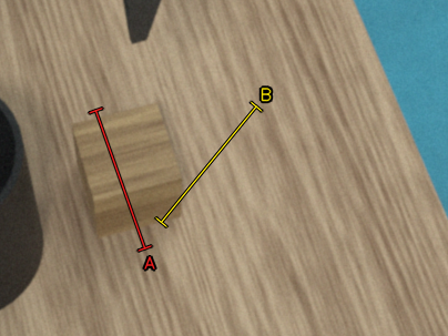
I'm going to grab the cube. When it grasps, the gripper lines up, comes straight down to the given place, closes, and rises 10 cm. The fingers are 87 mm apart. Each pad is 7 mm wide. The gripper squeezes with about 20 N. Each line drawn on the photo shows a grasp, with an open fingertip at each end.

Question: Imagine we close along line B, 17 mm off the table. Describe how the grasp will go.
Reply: A finger catches its edge, and pushes it aside.
